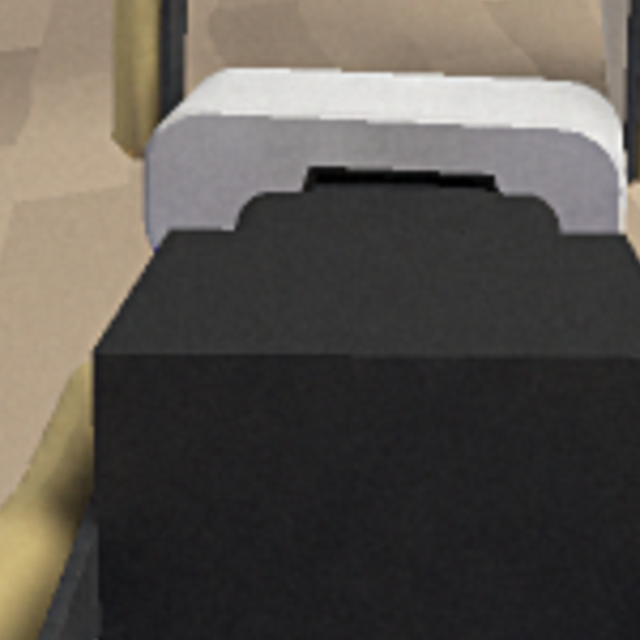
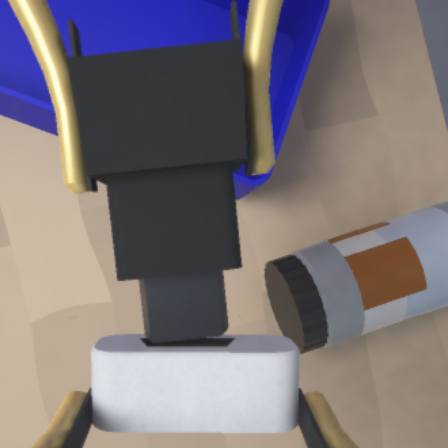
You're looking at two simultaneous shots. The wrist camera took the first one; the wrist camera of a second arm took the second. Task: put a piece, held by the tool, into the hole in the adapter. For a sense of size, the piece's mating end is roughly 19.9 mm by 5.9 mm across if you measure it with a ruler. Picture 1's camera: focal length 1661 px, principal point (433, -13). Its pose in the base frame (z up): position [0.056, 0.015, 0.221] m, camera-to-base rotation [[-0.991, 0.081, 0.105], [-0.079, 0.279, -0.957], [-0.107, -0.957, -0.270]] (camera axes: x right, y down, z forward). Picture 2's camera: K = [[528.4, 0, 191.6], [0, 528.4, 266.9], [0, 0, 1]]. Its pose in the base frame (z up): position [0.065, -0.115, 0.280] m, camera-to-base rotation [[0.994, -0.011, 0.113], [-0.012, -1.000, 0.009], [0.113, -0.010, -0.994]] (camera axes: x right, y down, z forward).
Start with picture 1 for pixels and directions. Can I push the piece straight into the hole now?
Not yet. Swing the piece's back end 6° left, pivoting on its tip. Then push it straight in.
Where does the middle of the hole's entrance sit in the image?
(400, 210)
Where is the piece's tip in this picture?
(398, 214)
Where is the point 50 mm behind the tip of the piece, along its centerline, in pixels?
(394, 470)
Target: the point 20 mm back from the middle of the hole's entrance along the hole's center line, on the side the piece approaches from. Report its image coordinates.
(373, 281)
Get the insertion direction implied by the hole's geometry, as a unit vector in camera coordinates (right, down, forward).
[0.09, -0.17, 0.98]
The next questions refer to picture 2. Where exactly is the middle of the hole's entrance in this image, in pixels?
(187, 342)
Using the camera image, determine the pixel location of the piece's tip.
(187, 337)
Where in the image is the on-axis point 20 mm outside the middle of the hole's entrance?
(187, 255)
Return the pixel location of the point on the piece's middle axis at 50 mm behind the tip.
(163, 117)
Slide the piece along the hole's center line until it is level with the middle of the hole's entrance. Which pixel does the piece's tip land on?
(187, 342)
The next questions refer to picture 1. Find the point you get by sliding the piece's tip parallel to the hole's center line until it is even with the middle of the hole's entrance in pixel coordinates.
(400, 210)
